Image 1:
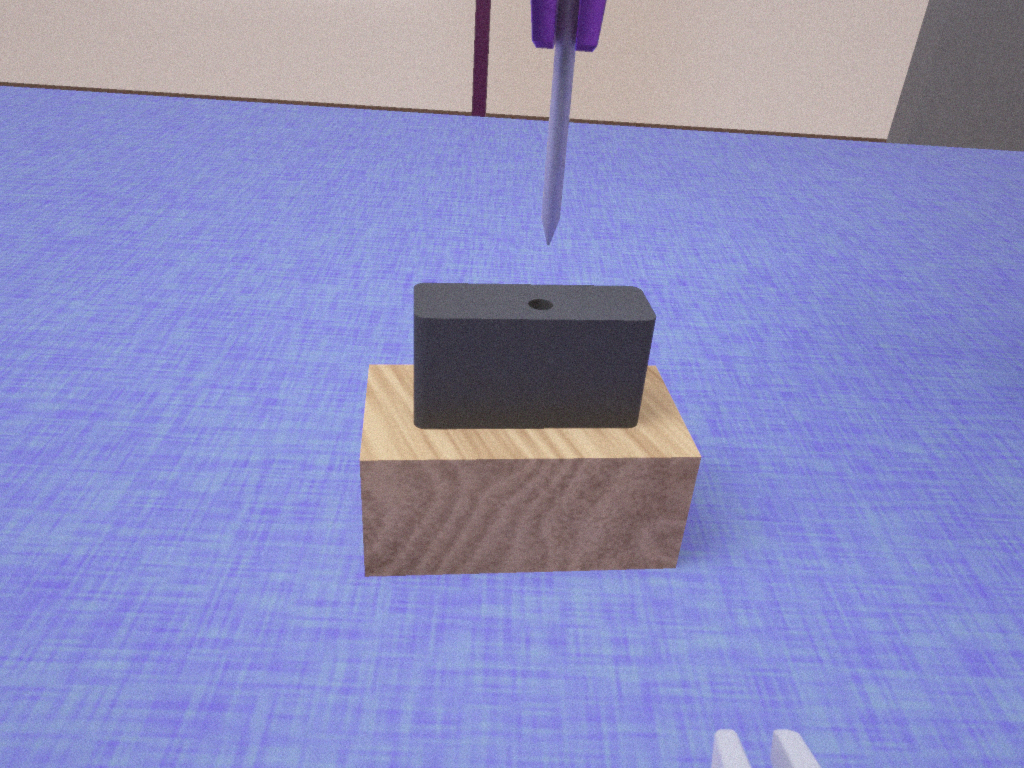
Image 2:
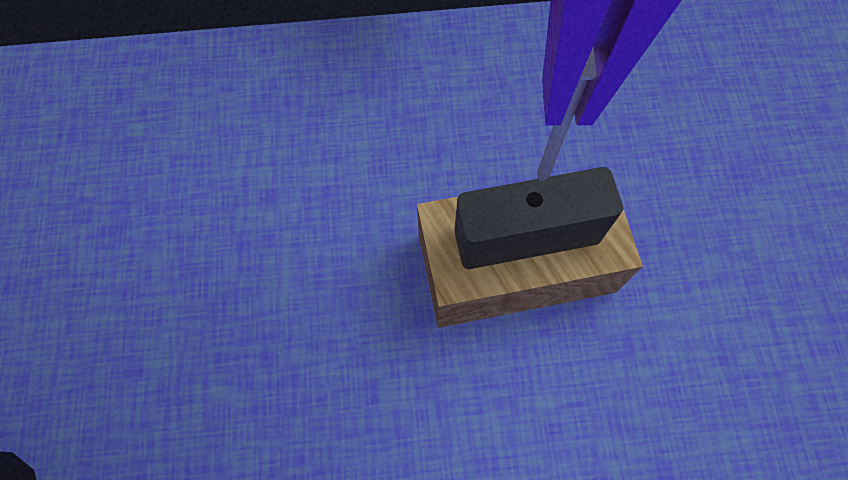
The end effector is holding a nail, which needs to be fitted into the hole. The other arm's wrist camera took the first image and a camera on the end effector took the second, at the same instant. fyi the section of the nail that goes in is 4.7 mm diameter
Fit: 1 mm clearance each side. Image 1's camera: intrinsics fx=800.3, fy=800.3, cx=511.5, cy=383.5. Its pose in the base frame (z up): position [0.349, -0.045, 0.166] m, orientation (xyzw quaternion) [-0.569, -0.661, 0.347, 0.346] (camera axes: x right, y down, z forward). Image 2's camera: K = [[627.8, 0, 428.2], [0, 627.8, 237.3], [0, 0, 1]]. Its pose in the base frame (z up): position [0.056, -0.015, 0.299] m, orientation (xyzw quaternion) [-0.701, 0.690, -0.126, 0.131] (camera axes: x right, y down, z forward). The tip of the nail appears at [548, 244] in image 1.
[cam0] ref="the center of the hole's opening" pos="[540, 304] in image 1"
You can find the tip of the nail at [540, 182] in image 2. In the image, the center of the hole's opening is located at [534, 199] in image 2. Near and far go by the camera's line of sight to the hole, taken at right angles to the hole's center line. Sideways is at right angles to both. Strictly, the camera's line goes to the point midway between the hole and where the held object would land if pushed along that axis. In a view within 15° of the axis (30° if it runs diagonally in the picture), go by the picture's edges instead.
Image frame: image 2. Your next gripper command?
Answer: It's lined up and straight, so guide it straight in.
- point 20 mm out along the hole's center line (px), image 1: [547, 232]
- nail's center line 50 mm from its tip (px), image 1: [566, 30]
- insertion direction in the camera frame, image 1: [-0.06, 0.85, 0.52]
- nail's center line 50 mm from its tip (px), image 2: [568, 107]
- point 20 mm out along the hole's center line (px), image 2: [543, 176]
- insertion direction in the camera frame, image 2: [0.00, 0.36, 0.93]
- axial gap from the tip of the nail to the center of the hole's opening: 16.5 mm
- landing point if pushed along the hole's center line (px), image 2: [533, 200]
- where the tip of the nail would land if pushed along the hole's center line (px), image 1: [542, 303]
